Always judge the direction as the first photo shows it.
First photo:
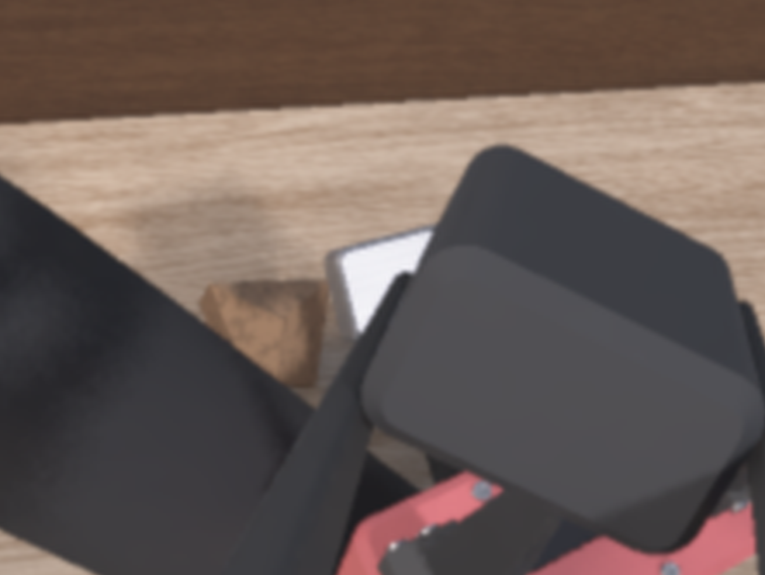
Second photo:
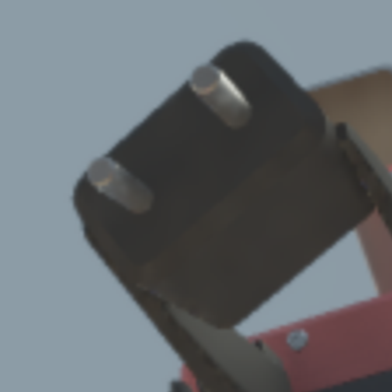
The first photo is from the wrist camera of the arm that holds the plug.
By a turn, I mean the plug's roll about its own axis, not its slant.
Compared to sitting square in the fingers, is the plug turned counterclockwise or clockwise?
clockwise
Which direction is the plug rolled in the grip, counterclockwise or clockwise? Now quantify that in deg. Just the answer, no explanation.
clockwise, 22.9 degrees
